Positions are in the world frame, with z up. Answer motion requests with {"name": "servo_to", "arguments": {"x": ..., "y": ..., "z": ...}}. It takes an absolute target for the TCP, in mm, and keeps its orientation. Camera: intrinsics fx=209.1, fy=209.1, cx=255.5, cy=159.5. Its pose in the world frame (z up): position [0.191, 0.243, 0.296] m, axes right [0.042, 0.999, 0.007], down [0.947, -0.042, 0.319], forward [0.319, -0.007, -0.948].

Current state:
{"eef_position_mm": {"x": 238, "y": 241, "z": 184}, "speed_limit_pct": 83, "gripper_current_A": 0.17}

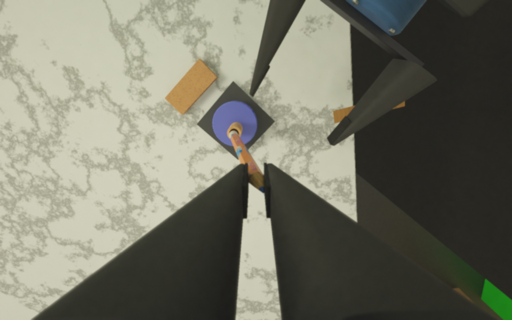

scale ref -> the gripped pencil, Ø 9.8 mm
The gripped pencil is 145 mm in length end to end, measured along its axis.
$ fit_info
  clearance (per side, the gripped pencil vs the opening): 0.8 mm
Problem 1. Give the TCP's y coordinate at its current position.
241

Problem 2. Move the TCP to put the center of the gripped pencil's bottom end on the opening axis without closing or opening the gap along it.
{"name": "servo_to", "arguments": {"x": 238, "y": 241, "z": 184}}

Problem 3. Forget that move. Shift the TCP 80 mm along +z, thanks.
{"name": "servo_to", "arguments": {"x": 238, "y": 241, "z": 264}}
